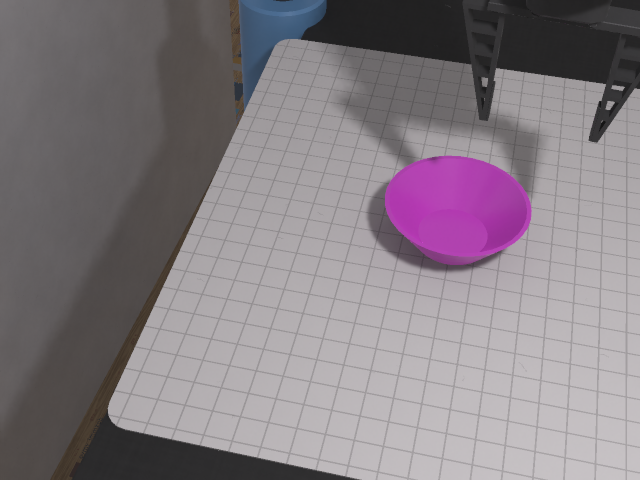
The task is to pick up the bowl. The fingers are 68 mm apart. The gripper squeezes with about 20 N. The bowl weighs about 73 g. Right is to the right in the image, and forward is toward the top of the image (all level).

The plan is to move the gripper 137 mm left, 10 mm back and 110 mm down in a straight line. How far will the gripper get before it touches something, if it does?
About 142 mm
